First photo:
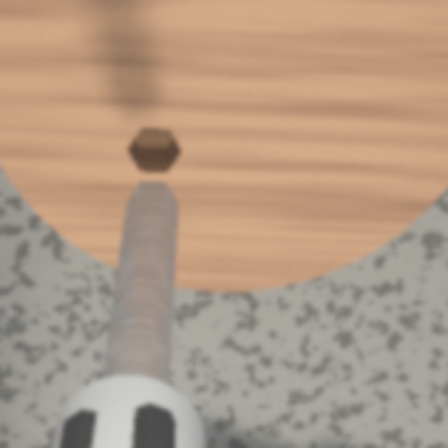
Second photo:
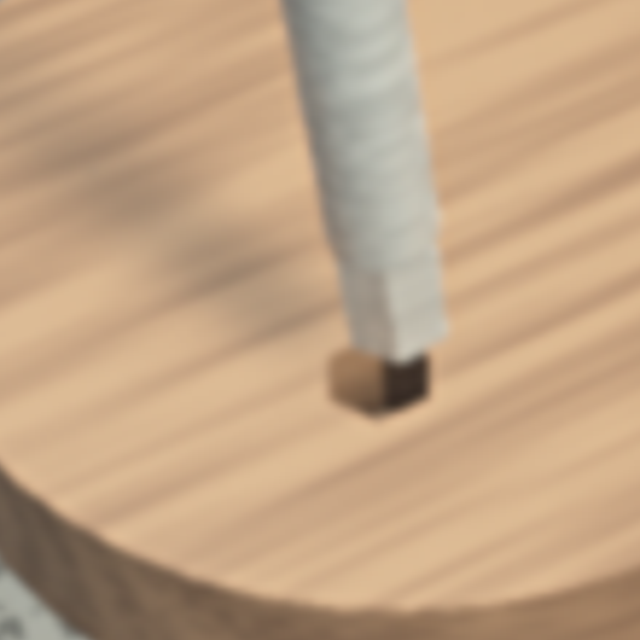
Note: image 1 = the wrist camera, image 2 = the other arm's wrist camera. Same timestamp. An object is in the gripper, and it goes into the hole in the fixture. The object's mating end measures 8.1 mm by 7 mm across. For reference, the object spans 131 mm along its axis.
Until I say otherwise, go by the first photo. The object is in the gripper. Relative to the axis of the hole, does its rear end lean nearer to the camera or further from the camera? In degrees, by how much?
5° nearer
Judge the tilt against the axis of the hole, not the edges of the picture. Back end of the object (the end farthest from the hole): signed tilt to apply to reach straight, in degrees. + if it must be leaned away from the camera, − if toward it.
5°
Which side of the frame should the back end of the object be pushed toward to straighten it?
Right
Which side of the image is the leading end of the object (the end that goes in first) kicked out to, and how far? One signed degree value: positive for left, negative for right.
-3°
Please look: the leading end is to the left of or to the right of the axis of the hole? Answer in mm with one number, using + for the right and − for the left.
-0.5
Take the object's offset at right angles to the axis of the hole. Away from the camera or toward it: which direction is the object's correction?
Toward the camera.
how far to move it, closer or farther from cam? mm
closer, 4.0 mm
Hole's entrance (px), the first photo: (154, 150)
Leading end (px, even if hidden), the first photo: (152, 202)
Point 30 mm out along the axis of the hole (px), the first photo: (157, 238)
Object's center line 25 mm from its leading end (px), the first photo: (146, 267)
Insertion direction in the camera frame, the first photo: [-0.01, -0.51, 0.86]
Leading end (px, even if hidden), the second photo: (399, 326)
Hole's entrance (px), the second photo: (379, 377)
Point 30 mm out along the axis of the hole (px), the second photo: (363, 99)
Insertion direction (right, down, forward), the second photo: [-0.04, 0.59, 0.81]
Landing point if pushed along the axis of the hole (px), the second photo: (403, 413)
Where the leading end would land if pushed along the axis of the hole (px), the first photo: (152, 173)
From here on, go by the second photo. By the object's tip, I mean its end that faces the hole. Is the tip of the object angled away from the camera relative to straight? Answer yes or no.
no
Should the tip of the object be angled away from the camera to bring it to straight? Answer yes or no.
yes
